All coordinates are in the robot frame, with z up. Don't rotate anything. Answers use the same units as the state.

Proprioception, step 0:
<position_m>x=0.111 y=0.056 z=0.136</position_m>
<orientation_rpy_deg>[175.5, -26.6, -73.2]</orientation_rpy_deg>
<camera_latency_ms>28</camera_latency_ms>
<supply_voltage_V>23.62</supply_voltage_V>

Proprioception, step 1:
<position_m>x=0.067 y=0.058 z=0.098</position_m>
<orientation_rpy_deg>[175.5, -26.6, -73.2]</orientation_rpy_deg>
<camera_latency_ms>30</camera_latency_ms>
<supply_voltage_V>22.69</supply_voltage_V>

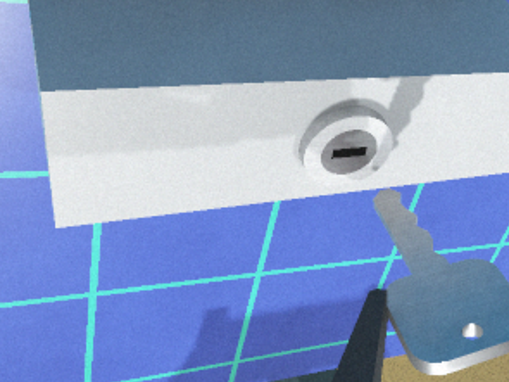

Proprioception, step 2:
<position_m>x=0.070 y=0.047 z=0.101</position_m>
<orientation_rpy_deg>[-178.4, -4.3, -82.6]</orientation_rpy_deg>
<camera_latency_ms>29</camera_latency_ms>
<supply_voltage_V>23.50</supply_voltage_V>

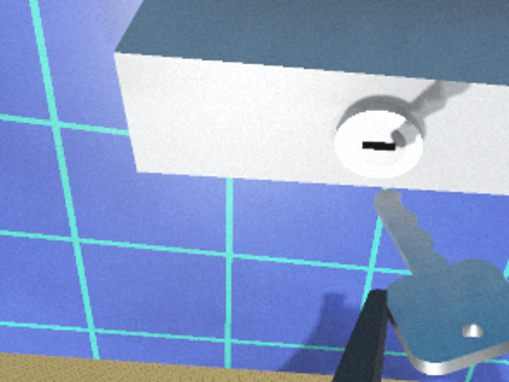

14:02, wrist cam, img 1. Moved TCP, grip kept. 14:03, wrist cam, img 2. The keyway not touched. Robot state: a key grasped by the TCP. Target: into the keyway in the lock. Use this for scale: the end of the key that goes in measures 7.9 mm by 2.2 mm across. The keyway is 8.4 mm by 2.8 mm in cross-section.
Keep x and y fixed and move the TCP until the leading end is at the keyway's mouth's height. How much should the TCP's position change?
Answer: x=0.000 y=0.000 z=-0.011

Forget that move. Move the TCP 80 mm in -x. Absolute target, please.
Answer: x=-0.010 y=0.047 z=0.101
